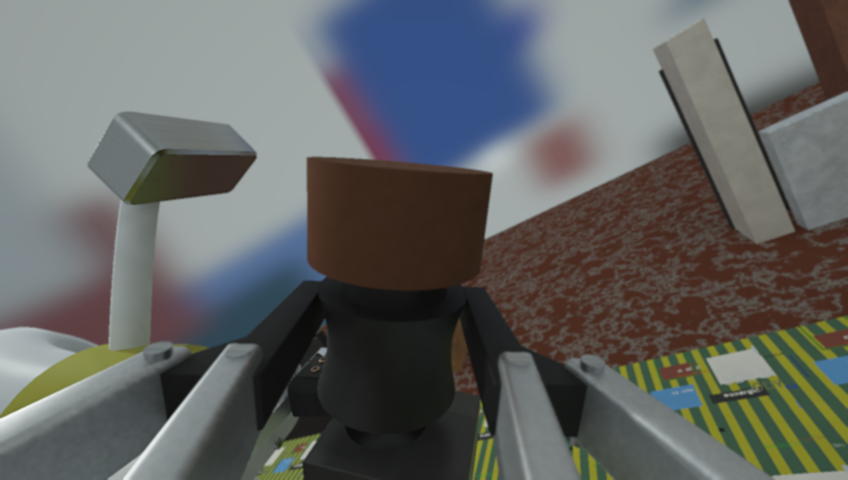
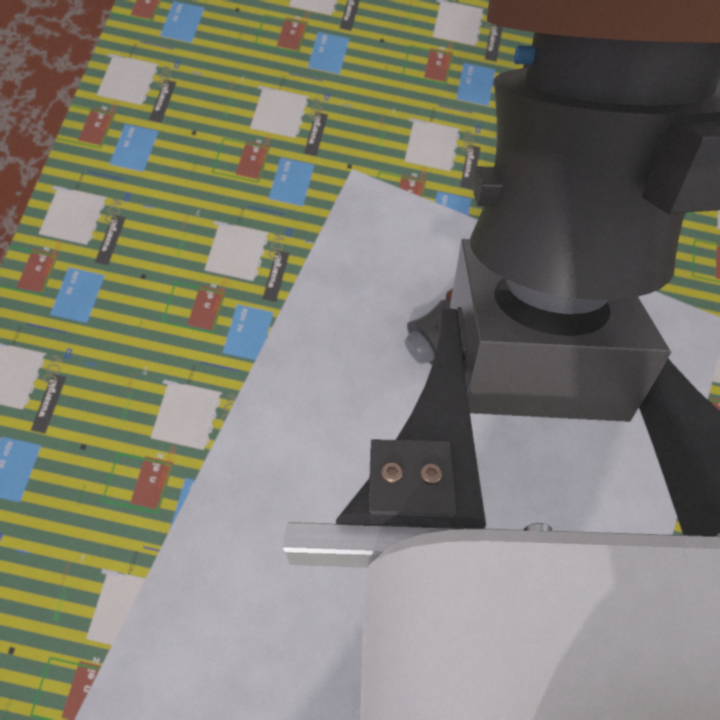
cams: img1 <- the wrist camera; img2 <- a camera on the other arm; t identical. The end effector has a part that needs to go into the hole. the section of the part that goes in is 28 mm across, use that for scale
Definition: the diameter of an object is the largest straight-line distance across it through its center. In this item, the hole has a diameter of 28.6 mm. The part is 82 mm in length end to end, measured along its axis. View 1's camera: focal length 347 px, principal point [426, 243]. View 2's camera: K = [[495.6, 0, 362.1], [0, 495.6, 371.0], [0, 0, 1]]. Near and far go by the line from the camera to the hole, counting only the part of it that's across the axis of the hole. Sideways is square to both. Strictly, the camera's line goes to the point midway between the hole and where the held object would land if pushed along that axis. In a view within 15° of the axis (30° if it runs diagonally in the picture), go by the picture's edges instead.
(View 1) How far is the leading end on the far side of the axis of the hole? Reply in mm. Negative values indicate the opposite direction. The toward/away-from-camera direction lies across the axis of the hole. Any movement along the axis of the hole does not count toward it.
0
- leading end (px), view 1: [386, 407]
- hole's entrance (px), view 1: [386, 416]
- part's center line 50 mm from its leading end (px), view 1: [395, 270]
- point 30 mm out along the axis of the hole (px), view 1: [386, 339]
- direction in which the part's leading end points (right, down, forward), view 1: [-0.08, 0.96, 0.25]
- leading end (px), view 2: [556, 287]
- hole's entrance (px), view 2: [551, 300]
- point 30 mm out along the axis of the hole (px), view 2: [590, 184]
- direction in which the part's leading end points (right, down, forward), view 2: [0.00, 0.77, 0.64]
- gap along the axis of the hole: 4 mm
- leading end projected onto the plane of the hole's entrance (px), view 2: [551, 300]
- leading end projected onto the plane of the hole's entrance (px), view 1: [386, 416]
